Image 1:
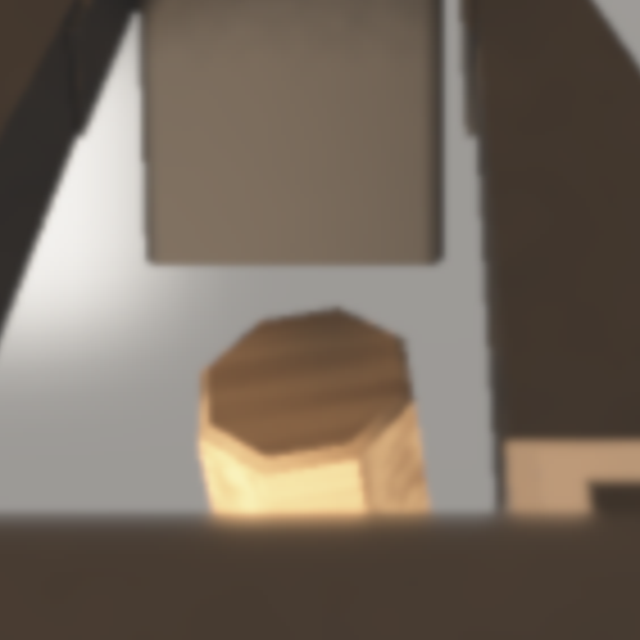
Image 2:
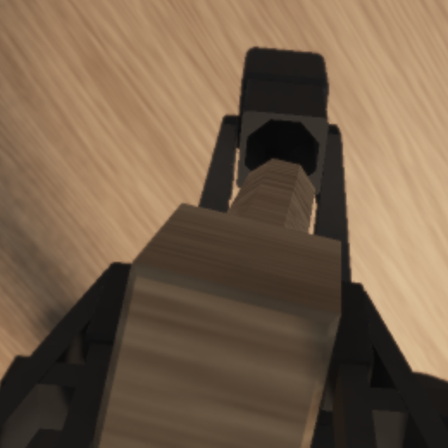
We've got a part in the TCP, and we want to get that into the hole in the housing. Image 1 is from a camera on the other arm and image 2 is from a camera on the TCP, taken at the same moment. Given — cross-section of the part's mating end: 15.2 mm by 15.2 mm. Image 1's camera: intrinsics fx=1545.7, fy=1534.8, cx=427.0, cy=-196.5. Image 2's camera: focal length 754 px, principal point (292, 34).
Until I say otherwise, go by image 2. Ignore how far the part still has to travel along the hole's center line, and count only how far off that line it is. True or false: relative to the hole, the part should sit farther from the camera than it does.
False

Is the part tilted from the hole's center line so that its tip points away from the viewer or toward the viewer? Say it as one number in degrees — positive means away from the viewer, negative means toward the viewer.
15

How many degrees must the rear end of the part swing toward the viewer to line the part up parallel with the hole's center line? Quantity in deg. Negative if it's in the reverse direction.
-15

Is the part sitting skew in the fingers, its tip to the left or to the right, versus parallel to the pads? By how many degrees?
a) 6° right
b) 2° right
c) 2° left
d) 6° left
a

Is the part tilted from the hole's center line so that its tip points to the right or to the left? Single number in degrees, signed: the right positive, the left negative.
4

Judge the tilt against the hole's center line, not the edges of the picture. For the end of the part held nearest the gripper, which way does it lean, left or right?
left
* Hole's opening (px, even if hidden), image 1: (305, 204)
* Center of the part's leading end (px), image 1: (303, 378)
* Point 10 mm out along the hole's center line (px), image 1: (306, 331)
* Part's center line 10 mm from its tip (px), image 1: (321, 481)
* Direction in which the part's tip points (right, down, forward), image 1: [-0.10, -0.91, -0.39]
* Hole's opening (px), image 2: (281, 153)
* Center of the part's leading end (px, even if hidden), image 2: (279, 193)
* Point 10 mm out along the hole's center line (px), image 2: (281, 173)
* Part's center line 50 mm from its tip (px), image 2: (253, 269)
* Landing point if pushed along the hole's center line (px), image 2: (279, 170)
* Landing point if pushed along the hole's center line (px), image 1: (301, 230)
